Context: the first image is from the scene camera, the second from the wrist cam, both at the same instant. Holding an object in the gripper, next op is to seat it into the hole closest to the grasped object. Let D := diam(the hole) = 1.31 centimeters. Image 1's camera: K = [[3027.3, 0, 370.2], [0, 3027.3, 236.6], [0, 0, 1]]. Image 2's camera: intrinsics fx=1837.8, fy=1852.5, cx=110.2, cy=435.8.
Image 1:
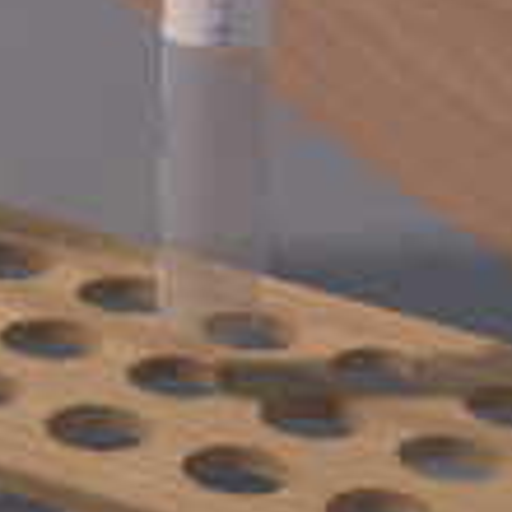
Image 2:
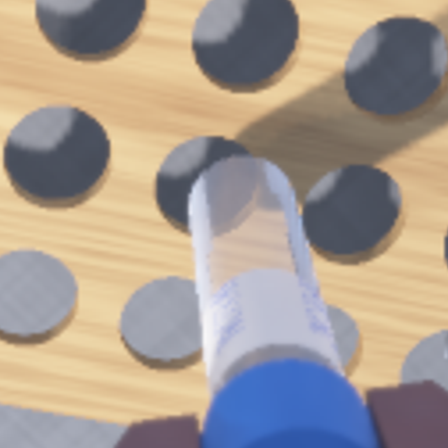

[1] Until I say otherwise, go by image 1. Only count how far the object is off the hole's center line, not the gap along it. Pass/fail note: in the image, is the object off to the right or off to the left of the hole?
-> Off to the right
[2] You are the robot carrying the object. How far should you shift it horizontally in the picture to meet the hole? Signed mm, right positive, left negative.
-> -3 mm
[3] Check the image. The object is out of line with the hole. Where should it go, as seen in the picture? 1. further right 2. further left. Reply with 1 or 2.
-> 2
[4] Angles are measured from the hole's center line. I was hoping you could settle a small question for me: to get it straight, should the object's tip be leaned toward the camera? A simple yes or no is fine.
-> No
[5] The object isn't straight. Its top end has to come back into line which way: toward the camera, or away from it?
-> toward
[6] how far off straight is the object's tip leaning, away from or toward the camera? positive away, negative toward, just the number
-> -4°
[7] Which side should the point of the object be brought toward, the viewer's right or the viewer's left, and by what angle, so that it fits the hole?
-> The viewer's left, 3°
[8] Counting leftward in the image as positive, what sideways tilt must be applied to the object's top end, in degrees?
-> -3°
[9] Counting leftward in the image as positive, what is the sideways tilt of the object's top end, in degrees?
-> 3°
